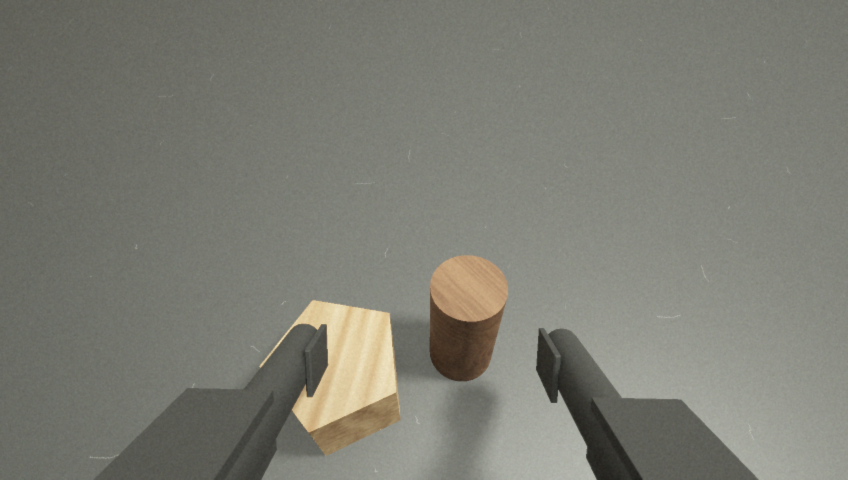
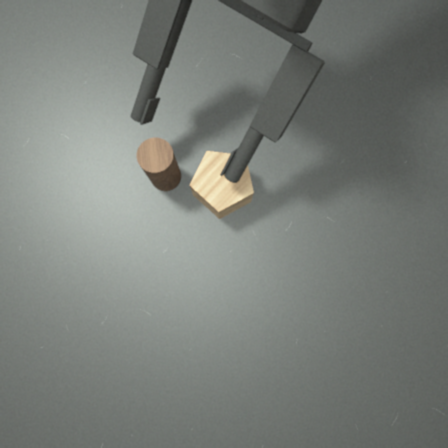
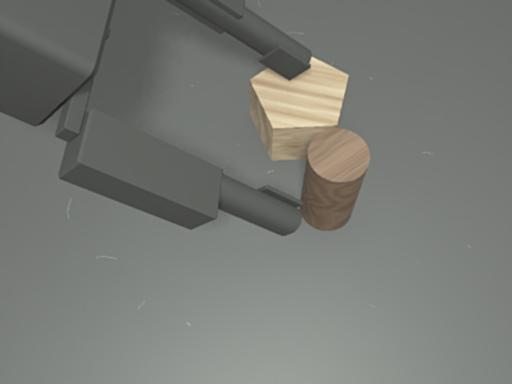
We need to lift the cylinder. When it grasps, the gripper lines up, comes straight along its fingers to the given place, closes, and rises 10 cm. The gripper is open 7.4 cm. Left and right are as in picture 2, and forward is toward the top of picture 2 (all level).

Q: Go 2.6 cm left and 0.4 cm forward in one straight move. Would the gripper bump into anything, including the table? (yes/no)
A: no
